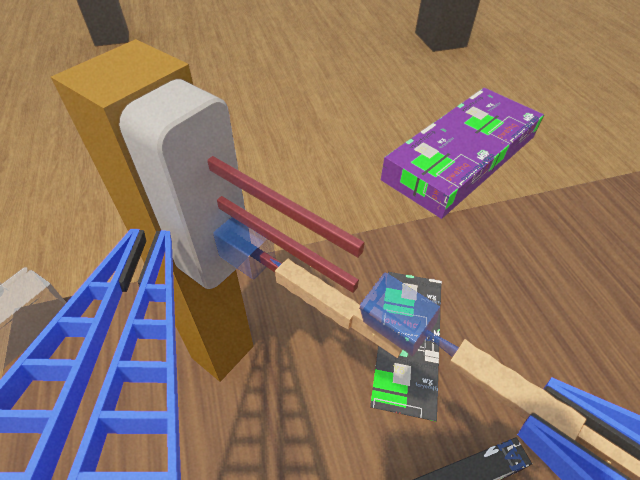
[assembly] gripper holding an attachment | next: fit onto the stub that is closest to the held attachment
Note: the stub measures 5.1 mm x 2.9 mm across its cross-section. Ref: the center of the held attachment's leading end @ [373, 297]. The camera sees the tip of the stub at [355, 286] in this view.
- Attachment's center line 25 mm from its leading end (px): [443, 344]
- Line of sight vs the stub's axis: 75°
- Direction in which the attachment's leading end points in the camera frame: [-0.77, -0.49, 0.41]
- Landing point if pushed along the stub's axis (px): [355, 286]
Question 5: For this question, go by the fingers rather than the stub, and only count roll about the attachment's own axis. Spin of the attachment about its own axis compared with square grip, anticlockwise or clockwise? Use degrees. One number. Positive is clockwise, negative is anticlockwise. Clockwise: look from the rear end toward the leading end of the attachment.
-26
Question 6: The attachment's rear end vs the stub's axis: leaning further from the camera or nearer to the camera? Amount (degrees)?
Nearer, 2°
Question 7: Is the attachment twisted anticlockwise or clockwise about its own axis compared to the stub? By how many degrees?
Anticlockwise, 15°
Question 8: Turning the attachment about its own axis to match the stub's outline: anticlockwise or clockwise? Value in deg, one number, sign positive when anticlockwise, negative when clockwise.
-15
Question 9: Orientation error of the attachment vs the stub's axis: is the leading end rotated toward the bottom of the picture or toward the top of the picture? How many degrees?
Up, 2°
